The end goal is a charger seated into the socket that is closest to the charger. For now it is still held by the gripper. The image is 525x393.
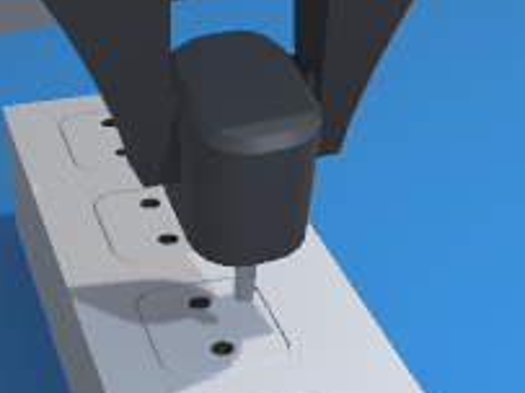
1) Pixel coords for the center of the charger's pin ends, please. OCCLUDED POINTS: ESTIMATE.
(228, 267)
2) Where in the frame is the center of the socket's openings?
(210, 325)
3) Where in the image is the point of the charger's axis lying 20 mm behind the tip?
(234, 198)
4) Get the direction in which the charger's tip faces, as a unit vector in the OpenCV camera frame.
[-0.04, 0.58, 0.81]
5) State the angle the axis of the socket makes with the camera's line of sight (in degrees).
56 degrees
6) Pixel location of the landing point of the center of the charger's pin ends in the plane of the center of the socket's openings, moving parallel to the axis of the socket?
(229, 317)
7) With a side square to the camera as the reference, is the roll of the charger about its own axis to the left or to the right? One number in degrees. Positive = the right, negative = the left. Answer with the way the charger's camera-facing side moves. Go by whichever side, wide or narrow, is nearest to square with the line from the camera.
22
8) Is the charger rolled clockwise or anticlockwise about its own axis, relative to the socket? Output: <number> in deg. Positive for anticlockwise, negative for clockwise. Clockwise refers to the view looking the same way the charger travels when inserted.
3
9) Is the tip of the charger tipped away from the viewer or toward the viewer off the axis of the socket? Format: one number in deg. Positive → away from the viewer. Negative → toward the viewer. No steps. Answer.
14
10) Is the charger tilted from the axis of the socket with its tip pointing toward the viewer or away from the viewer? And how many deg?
Away, 14 degrees
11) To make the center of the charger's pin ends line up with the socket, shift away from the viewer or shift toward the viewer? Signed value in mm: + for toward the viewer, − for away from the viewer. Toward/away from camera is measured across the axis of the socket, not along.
3.1
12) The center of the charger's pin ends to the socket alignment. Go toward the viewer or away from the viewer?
Toward
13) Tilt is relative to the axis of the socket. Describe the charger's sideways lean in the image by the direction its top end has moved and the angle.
Right, 3°
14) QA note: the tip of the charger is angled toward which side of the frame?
Left
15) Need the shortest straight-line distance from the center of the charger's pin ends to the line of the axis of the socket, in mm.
5.1 mm
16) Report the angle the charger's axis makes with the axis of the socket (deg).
14 degrees
